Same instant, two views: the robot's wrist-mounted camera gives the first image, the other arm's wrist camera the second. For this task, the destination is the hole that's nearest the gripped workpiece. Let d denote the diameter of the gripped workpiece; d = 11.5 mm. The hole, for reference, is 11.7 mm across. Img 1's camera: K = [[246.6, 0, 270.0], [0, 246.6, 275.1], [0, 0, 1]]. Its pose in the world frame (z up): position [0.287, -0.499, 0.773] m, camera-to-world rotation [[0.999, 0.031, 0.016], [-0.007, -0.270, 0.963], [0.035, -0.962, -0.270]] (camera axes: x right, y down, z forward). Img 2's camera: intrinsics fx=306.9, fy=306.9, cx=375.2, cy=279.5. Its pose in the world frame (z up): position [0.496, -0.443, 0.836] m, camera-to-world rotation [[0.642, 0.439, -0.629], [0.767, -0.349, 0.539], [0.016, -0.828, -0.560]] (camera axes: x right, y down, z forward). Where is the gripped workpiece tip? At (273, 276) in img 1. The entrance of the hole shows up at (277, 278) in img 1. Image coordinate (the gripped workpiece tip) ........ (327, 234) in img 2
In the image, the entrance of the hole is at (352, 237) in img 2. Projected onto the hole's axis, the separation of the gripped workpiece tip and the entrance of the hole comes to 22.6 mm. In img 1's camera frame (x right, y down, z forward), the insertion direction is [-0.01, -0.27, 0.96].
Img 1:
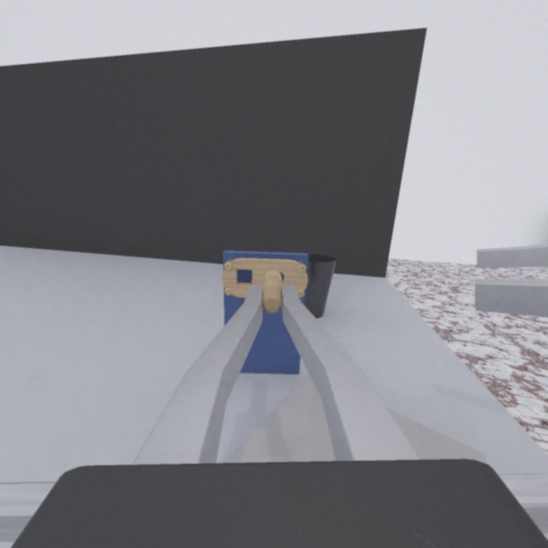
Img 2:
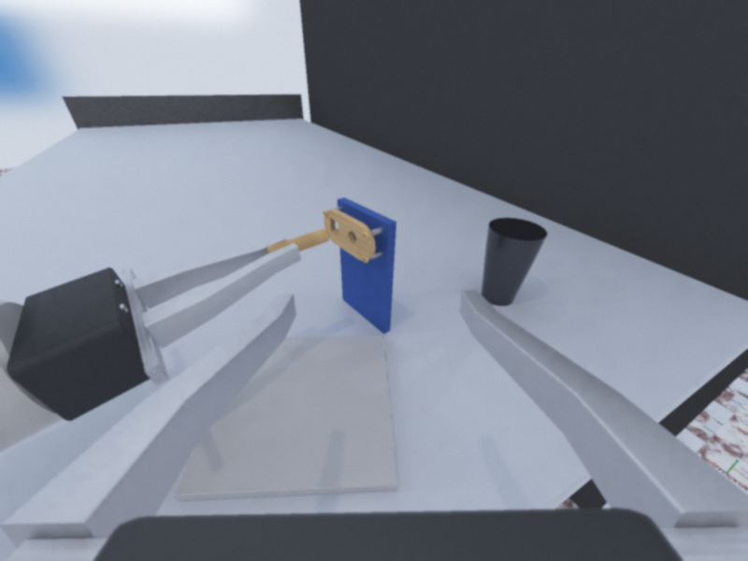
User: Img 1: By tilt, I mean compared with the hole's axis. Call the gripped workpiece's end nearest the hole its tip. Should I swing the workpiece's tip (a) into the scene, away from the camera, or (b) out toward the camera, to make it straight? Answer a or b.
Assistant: a
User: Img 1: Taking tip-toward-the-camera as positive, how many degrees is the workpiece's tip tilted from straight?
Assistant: 2 degrees
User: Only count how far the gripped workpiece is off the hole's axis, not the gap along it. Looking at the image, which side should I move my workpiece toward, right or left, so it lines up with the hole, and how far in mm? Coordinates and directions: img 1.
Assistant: Right, 3.0 mm
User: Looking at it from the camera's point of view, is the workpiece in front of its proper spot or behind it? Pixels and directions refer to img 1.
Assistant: front
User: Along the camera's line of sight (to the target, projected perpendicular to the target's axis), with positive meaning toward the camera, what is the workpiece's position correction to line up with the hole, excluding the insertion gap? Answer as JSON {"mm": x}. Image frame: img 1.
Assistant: {"mm": -8.3}
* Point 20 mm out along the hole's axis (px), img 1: (278, 285)
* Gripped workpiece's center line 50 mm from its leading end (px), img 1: (271, 305)
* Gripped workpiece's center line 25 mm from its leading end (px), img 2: (299, 243)
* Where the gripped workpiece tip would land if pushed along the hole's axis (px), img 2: (349, 227)
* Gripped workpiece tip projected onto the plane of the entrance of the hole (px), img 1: (273, 269)
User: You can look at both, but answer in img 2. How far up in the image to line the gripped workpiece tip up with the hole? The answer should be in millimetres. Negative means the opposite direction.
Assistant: -8.9
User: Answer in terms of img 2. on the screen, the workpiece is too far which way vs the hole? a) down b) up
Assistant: b
